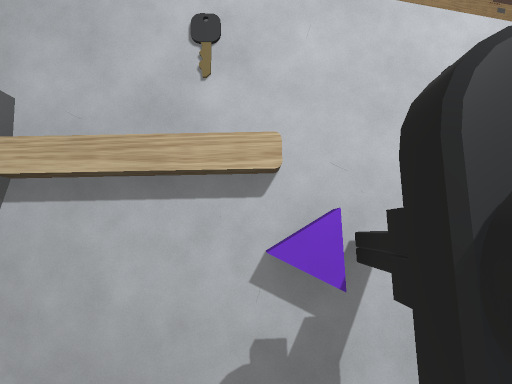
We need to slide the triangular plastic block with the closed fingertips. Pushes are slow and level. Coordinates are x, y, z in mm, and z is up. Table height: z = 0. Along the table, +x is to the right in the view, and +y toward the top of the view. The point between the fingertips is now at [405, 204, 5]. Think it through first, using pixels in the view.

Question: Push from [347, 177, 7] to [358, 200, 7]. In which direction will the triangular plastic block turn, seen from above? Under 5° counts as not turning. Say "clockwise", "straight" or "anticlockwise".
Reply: Center of mass: [314, 249]
Path: [276, 291] to [294, 254]
Looking along the push, its line passes 10 mm left of the center of mass.
Pushing on the left turns it clockwise.
Answer: clockwise
